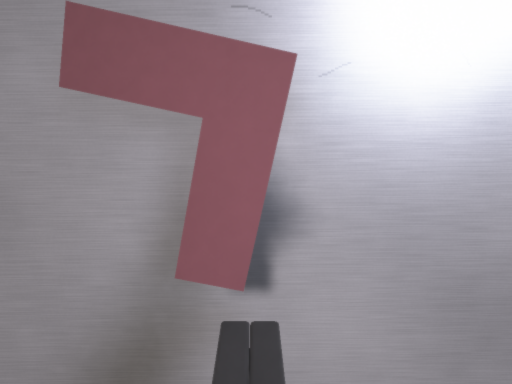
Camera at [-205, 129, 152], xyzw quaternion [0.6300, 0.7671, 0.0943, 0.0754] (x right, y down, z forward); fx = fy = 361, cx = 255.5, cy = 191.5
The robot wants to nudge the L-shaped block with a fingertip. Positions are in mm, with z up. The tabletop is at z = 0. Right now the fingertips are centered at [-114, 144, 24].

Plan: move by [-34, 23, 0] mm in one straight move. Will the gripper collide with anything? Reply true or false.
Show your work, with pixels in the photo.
Path of the gripper's tip: [249, 336] to [325, 272]
Height above the table: 24 mm to 24 mm
Nothing is in the way.
Answer: false

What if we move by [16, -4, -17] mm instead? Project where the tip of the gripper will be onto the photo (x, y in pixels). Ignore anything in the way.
[234, 342]

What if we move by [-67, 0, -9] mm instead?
[283, 173]

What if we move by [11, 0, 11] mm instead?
[244, 379]

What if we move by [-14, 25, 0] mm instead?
[319, 317]
